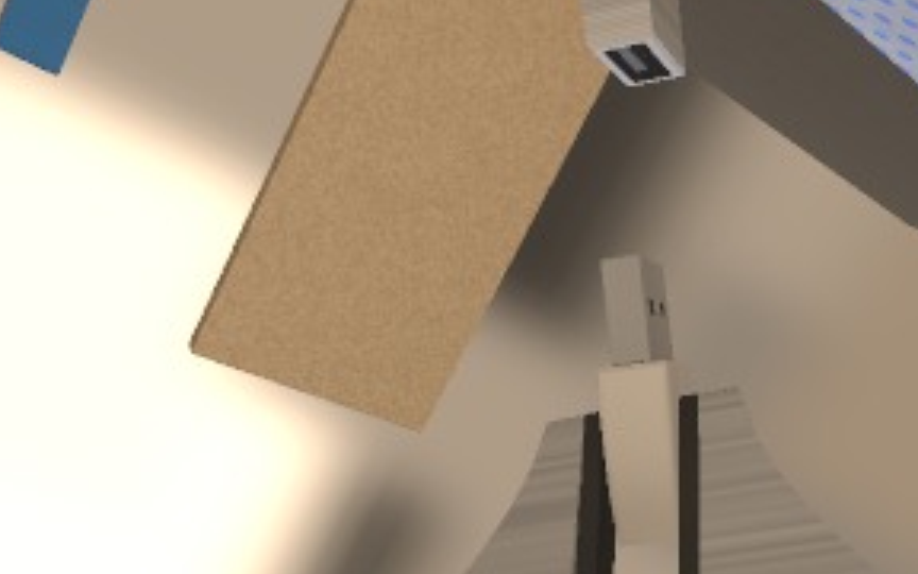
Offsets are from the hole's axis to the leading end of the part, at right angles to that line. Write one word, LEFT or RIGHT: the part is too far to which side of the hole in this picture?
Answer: LEFT

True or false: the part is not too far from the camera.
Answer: False

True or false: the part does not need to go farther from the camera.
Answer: True

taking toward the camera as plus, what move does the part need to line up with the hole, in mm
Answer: +1.8 mm
